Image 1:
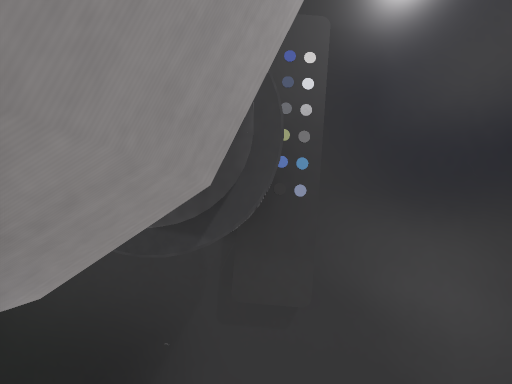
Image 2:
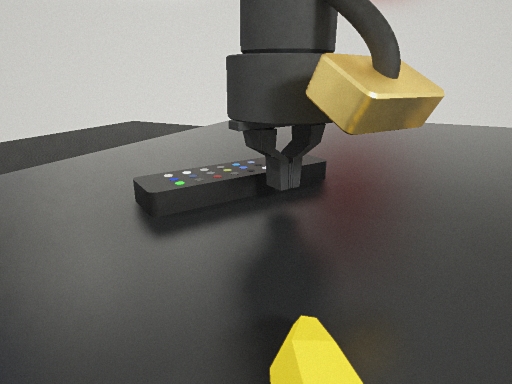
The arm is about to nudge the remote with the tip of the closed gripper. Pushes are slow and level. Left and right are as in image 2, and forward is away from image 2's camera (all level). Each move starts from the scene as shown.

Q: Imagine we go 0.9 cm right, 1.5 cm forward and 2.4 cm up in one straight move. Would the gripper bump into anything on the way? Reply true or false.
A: false

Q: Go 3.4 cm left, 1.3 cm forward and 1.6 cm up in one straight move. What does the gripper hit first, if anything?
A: Nothing

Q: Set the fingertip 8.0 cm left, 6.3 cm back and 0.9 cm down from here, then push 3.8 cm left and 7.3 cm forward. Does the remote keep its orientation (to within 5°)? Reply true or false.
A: false

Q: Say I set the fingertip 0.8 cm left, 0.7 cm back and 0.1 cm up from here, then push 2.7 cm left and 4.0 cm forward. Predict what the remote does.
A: It slides along with almost no turn.

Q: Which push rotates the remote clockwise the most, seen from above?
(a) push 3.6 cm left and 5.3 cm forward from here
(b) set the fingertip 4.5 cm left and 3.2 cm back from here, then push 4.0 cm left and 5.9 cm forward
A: (b)

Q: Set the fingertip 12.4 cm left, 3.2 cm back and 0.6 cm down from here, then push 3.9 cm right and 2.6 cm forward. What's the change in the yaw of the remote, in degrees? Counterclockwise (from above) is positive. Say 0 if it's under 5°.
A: 0

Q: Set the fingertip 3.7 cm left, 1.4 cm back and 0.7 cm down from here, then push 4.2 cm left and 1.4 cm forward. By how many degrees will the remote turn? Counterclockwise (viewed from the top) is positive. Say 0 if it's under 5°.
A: -17

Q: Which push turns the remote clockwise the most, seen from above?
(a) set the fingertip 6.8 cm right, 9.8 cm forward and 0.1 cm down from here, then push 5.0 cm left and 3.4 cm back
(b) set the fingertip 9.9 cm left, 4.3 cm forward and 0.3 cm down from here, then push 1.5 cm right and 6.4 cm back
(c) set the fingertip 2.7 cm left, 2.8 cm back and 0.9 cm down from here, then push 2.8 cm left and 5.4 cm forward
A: (c)

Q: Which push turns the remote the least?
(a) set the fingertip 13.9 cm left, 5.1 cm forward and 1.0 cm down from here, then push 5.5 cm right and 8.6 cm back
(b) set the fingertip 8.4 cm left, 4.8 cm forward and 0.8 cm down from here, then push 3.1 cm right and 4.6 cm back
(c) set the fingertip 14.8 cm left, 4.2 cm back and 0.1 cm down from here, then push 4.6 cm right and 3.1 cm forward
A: (c)
